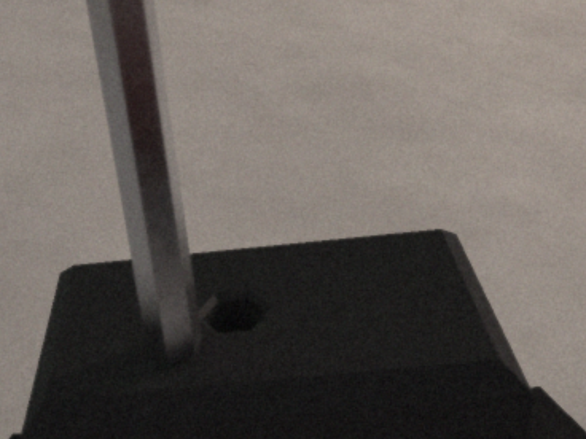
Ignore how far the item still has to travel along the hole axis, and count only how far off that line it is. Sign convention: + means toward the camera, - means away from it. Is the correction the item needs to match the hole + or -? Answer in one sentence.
The correction is -.
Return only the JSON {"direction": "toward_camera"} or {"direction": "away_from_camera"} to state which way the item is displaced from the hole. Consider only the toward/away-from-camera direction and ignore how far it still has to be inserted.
{"direction": "toward_camera"}
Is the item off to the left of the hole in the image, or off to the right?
It's off to the left.
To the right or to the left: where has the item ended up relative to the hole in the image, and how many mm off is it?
To the left, 4.5 mm
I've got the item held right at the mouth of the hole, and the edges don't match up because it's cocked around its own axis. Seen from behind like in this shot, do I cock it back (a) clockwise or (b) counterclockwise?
a
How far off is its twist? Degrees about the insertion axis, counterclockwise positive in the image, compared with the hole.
+17
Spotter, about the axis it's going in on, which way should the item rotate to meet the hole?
Clockwise
